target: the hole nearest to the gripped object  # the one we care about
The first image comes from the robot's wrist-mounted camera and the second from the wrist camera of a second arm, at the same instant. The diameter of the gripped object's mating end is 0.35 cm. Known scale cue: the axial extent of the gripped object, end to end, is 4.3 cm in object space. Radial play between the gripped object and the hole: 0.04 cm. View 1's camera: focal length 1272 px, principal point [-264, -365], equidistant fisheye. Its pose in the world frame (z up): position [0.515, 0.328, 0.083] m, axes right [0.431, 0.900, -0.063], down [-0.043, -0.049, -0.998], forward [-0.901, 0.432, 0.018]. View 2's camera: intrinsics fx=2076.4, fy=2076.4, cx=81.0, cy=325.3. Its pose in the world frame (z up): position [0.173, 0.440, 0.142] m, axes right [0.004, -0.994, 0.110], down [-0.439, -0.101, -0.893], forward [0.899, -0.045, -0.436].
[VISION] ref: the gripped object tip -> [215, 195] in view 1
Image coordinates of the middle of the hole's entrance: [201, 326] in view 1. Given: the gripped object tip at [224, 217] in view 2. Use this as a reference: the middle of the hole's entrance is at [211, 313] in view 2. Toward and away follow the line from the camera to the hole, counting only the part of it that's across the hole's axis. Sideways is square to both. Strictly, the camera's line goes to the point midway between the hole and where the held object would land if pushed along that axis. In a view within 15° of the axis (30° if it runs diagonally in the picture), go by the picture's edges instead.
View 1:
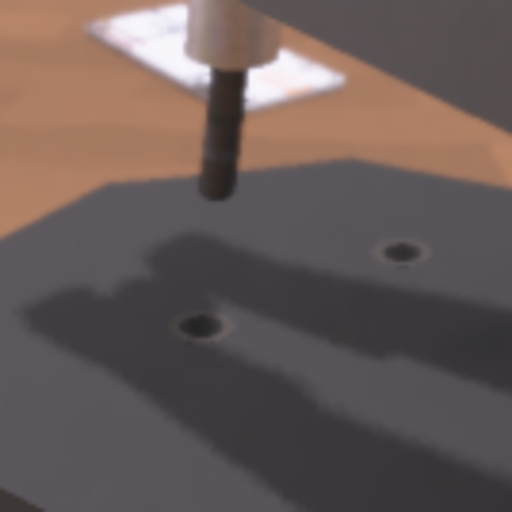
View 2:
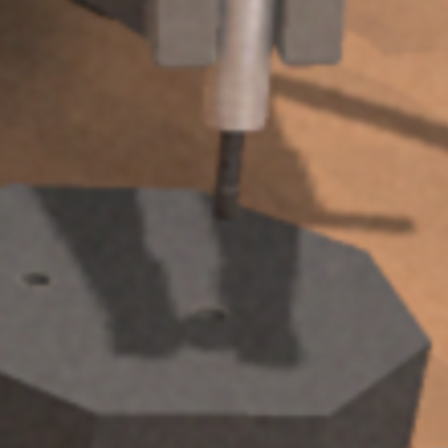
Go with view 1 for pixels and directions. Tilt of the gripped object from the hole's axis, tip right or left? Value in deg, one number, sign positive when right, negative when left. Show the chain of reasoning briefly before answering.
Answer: Tip at [215, 195]
10 mm back along its center line: [227, 95]
If it were straight, that would be at [219, 96]
The difference has a component of 7.8 px right
At about 11.05 px/mm, that's 7.8 / 11.05 = 0.7 mm
Its rear end leans asin(0.7 / 10) = 4° that way, so its tip points left
So: -4
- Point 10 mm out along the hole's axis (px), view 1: [207, 237]
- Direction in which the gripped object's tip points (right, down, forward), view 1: [-0.01, 1.00, 0.00]
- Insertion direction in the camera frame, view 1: [0.06, 1.00, -0.02]
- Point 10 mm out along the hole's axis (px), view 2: [220, 249]
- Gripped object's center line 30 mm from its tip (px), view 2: [243, 6]
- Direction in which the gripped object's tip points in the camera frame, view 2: [-0.06, 0.92, 0.40]
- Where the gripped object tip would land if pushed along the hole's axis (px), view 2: [210, 311]
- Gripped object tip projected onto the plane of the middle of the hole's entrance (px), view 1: [207, 329]
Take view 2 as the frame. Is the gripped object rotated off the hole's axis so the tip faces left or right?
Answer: Right
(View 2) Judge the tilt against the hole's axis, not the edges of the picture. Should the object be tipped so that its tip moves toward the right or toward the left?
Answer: Its tip should move toward the left.
